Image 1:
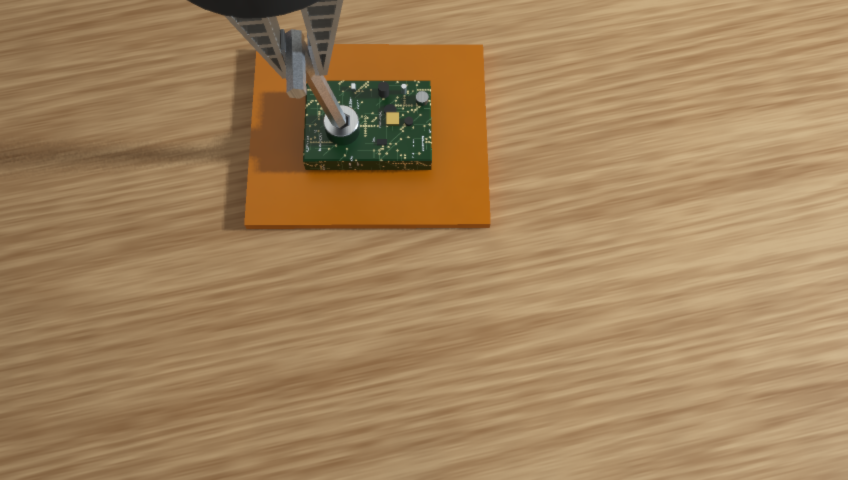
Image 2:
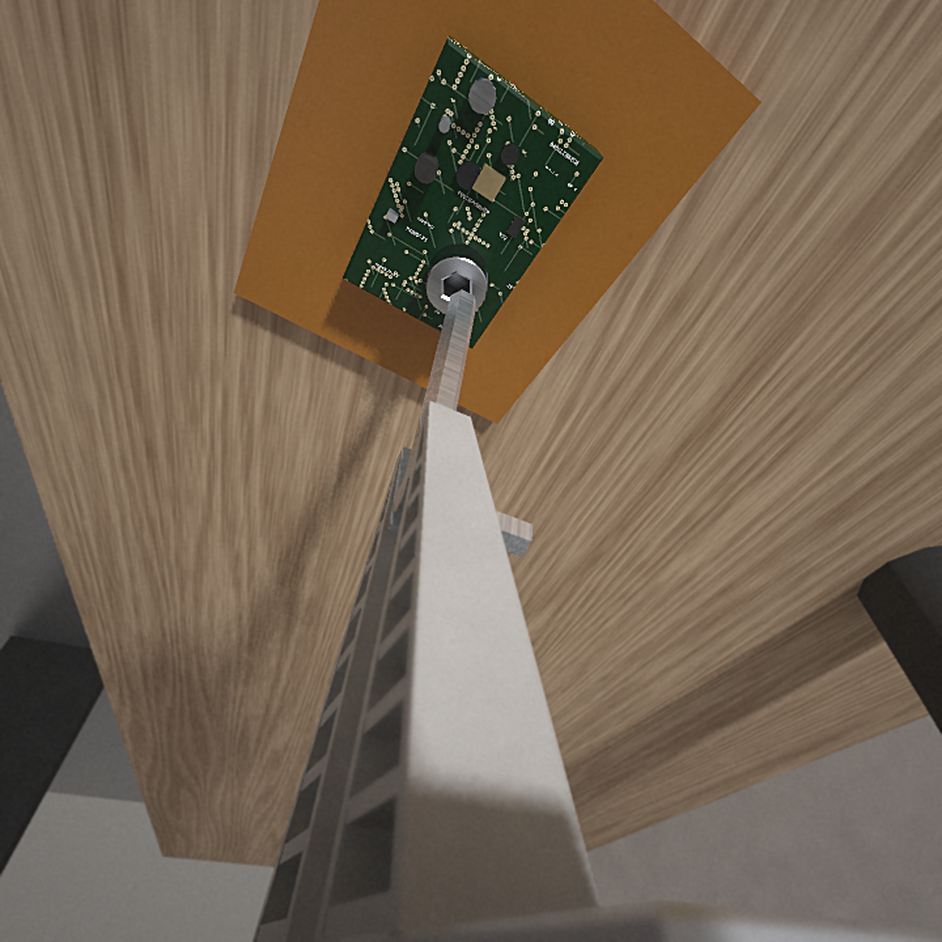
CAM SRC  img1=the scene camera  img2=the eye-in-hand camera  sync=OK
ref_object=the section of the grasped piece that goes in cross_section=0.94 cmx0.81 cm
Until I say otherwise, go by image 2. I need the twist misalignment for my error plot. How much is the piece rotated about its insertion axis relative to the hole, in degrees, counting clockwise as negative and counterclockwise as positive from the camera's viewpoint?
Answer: 4°

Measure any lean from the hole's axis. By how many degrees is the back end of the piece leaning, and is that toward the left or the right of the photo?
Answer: 5°, toward the left.

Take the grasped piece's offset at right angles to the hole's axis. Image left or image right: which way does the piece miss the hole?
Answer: Image right

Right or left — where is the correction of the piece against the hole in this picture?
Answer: Left

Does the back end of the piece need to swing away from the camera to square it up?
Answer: No

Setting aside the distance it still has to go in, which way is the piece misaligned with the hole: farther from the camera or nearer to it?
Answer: Farther
